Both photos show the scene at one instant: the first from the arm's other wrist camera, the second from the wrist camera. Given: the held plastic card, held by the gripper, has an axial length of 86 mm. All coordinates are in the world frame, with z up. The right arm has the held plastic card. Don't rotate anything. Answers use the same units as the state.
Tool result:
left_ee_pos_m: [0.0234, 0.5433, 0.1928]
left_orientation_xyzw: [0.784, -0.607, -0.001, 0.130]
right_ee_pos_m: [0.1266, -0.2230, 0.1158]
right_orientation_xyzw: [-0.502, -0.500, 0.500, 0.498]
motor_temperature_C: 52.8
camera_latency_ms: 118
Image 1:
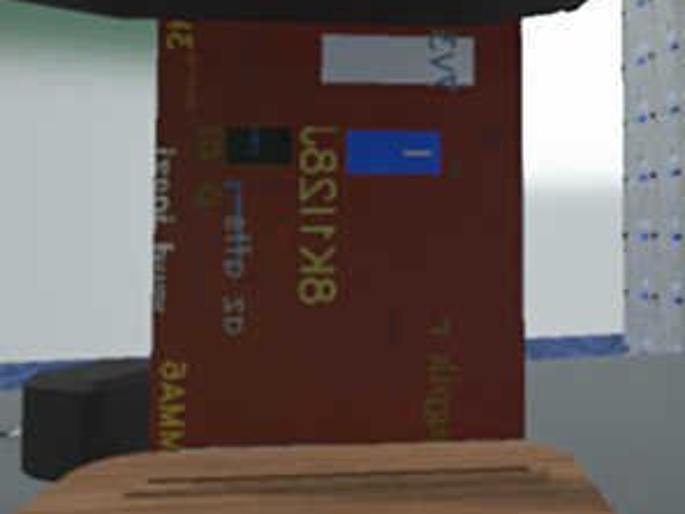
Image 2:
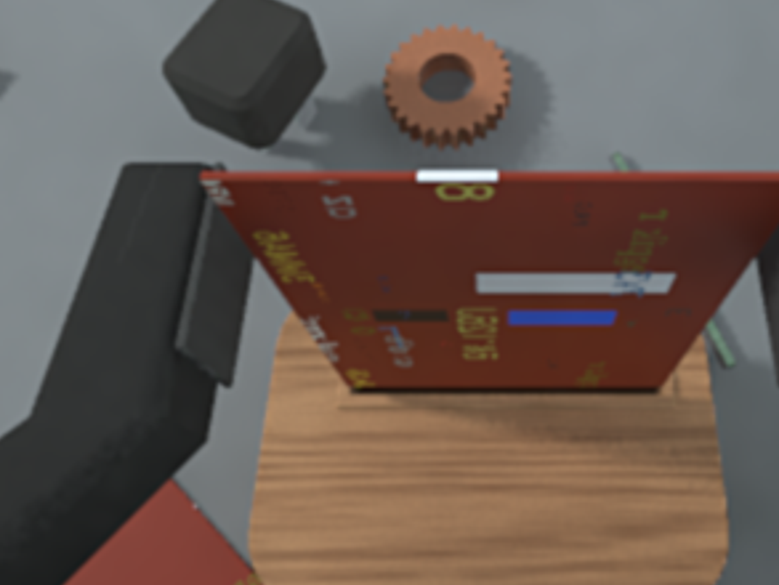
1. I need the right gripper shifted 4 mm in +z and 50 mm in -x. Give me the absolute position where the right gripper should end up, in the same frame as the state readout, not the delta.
[0.0766, -0.2230, 0.1198]
